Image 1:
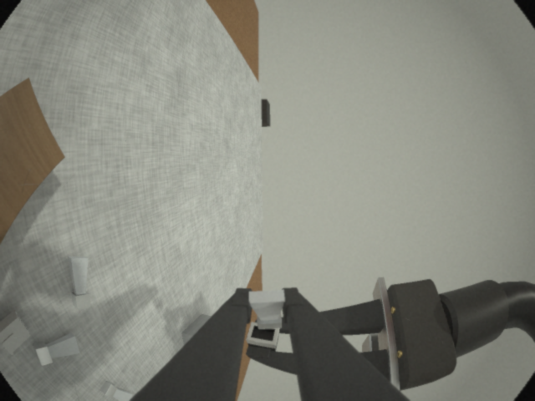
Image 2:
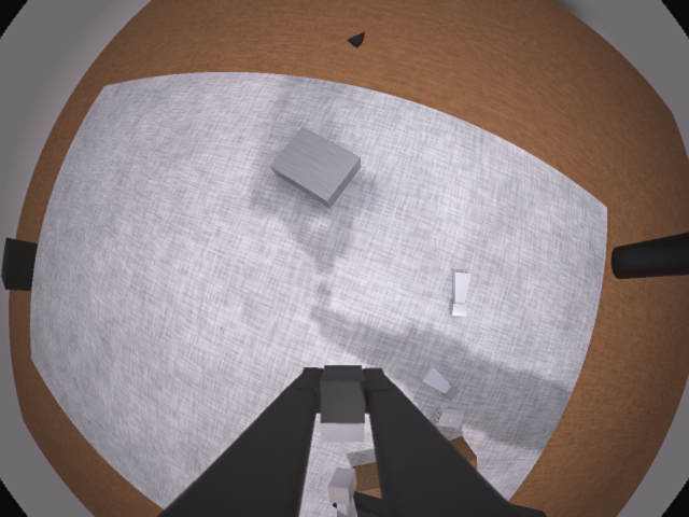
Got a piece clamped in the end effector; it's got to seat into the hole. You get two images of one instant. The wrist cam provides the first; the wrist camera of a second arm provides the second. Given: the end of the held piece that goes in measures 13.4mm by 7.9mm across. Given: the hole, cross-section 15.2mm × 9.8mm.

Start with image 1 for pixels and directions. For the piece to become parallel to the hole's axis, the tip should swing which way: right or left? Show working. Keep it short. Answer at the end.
Tip at (269, 322)
30 mm back along its center line: (267, 302)
If it were straight, that would be at (269, 298)
The difference has a component of 2.1 px left
At about 2.11 px/mm, that's 2.1 / 2.11 = 1.0 mm
Its back end leans asin(1.0 / 30) = 2° that way, so its tip points right
Answer: left
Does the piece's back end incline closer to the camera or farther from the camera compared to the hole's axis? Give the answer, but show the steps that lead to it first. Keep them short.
If it were straight, the piece would be seen about 23° from end-on
It's seen about 19° from end-on
Its back end leans 23 - 19 = 4° closer to the camera, so its tip points farther from the camera
Answer: closer
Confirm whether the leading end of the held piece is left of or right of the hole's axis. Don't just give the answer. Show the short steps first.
Tip at (269, 322), hole at (263, 333)
Gap along the axis ≈ 21.3 mm
Pushed straight in, it lands at (270, 334)
Its miss has a component of 7.0 px right
Scale that way ≈ 1.47 px/mm
Offset = 7.0 / 1.47 = 4.8 mm
Answer: right
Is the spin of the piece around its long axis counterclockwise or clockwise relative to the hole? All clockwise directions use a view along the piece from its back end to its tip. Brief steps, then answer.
Across its tip, its midline runs from (259, 323) to (280, 322)
Matched to the hole, that would run from (259, 321) to (280, 324)
So it's rolled about 14° counterclockwise
Answer: counterclockwise
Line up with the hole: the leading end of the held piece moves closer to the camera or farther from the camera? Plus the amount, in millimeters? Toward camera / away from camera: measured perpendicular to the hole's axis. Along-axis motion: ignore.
farther, 1.3 mm
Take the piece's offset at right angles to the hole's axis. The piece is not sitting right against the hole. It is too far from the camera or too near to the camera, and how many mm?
Too near to the camera, by 1.3 mm.
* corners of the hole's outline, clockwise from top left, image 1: (254, 325), (275, 329), (272, 341), (250, 337)
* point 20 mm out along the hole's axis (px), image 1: (261, 322)
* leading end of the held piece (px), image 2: (342, 477)
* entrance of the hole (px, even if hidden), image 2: (342, 429)
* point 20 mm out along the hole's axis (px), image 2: (342, 468)
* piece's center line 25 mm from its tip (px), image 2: (346, 514)
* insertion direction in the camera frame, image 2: [0.01, -0.99, 0.15]
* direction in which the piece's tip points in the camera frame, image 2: [-0.07, -0.99, 0.14]
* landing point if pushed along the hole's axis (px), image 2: (342, 435)
